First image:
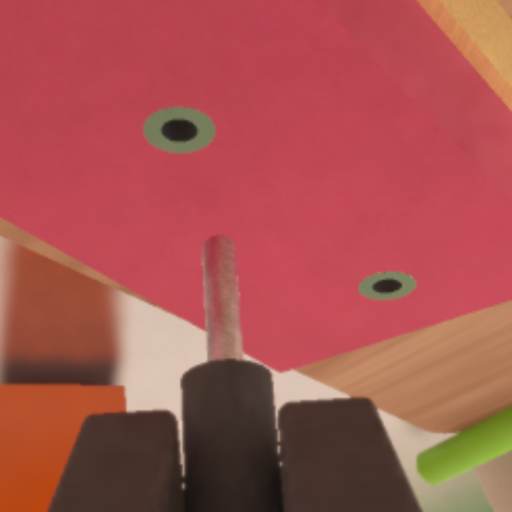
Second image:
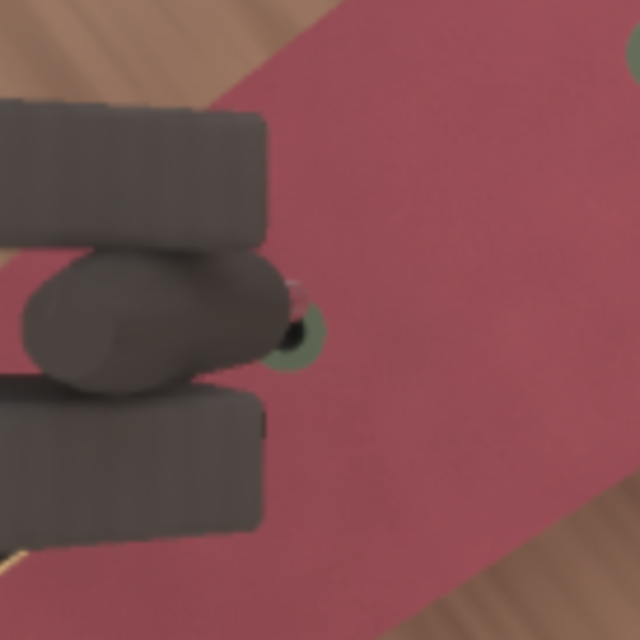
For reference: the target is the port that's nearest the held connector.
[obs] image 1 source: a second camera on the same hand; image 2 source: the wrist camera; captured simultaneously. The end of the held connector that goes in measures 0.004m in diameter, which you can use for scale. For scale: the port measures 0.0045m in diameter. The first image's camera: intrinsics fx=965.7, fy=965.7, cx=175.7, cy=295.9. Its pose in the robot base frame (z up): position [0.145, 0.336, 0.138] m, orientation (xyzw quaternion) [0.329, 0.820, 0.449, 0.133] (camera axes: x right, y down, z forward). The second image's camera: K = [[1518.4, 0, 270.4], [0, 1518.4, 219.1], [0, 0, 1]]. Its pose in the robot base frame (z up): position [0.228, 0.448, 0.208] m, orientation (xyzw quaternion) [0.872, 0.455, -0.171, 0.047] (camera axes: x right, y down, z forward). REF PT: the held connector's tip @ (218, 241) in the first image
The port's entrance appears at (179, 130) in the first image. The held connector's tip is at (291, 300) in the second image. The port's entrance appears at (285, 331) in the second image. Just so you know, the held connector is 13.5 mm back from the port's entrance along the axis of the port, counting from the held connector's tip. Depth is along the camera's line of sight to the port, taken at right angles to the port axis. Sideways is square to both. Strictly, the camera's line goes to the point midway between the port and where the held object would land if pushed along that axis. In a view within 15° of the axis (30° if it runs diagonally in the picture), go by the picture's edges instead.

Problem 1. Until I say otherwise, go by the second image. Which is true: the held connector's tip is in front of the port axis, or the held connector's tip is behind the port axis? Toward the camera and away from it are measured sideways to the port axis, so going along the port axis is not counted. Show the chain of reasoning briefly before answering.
The second image: leading end at (291, 300), port at (285, 331)
The first image: leading end at (218, 241), port at (179, 130)
Let g be the gap along the axis, d the offset away from the second image's camera, and s the offset downward in the second image
s ≈ -2.7 mm
In the second image it looks -1.7 mm out along the axis: 0.28 g + 0.96 d + 0.03 s = -1.7
In the first image it looks 12.8 mm out along the axis: 0.78 g - 0.56 d + 0.29 s = 12.8
Solving: g = 13.4 mm, d = -5.6 mm
Answer: In front
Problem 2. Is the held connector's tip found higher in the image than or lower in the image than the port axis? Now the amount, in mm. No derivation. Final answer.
Higher, 2.7 mm
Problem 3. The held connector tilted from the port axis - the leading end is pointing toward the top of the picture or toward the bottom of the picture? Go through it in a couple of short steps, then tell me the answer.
Leading end at (291, 300)
50 mm back along its center line: (86, 325)
If it were straight, that would be at (98, 367)
The difference has a component of 43.1 px toward the top of the picture
At about 15.28 px/mm, that's 43.1 / 15.28 = 2.8 mm
Its tail end leans asin(2.8 / 50) = 3° that way, so its leading end points toward the bottom of the picture
Answer: Down
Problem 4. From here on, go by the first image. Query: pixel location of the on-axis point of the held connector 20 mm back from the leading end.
(227, 396)
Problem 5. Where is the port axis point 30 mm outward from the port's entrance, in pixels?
(172, 352)
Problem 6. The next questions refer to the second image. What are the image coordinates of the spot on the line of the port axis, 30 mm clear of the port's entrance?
(197, 367)
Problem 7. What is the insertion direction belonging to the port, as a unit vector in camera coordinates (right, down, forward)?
[0.27, -0.04, 0.96]
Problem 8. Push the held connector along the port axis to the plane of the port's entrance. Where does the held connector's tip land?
(324, 289)
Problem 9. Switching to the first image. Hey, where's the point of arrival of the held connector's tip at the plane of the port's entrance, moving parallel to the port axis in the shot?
(218, 150)
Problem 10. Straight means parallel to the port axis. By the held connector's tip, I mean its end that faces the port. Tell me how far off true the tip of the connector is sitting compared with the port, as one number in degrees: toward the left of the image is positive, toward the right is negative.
3°
